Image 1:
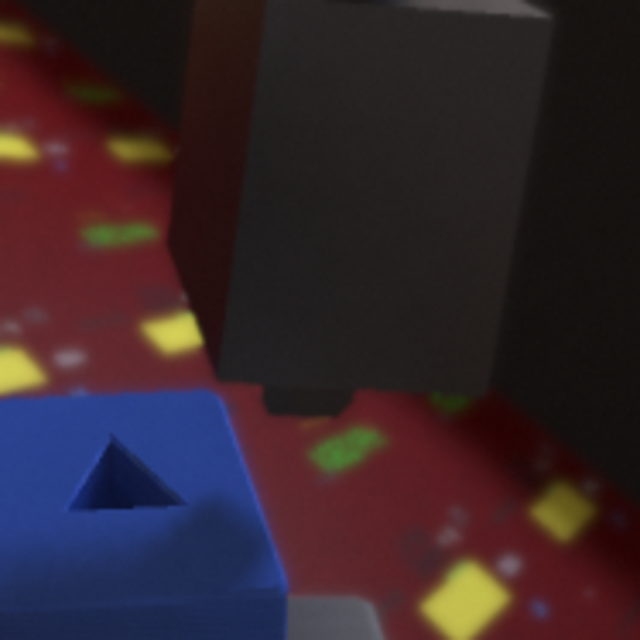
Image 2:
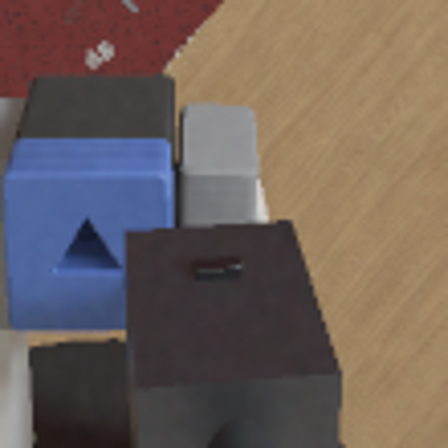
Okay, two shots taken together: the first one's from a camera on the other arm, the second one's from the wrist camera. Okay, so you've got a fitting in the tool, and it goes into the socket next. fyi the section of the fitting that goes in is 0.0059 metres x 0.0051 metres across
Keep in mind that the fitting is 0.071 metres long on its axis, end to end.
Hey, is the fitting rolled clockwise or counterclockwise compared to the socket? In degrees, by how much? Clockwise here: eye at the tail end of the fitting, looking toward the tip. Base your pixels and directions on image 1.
0 degrees
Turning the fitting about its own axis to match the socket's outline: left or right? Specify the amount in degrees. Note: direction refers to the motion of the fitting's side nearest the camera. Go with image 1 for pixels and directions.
0 degrees
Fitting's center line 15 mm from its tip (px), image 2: (219, 358)
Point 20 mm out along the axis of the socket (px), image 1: (118, 186)
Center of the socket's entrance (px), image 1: (119, 481)
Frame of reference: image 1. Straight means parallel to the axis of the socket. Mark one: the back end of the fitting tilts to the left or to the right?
right
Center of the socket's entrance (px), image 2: (87, 255)
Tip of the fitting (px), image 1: (296, 404)
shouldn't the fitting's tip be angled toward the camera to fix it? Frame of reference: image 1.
no
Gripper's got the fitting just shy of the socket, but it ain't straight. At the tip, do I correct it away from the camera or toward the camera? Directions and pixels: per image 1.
Away
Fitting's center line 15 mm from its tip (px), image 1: (327, 185)
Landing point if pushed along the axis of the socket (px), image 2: (202, 241)
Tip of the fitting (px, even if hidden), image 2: (201, 262)
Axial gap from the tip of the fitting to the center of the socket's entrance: 0.004 m
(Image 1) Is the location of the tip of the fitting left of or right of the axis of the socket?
Right
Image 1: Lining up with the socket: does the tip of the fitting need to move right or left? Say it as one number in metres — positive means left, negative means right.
0.011
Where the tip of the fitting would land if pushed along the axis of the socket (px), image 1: (294, 456)
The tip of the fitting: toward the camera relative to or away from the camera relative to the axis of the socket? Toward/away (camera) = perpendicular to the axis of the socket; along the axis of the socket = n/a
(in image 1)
Away
